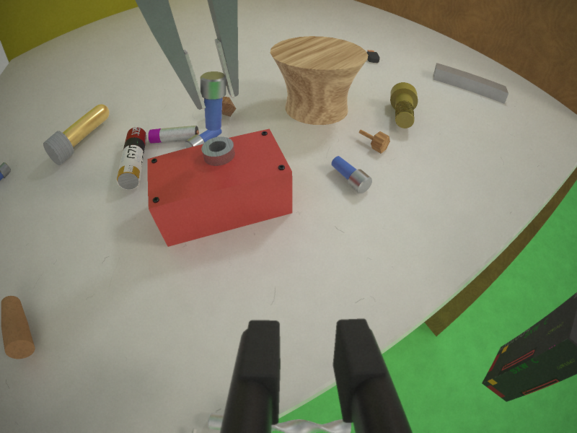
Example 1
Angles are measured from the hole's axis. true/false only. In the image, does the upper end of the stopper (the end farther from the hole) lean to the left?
false

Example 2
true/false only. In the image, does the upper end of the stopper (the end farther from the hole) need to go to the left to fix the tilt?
true
